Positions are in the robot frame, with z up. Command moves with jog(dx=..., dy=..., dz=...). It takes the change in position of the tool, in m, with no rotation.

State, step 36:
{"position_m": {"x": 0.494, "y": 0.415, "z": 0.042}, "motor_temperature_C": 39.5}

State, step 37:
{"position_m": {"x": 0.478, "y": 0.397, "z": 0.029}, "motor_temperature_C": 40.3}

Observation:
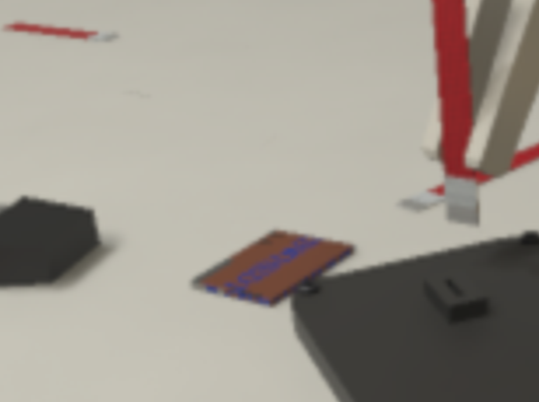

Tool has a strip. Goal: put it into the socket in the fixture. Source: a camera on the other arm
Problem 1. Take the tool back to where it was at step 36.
jog(dx=0.016, dy=0.018, dz=0.013)
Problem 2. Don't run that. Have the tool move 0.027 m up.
jog(dx=0.000, dy=0.000, dz=0.027)
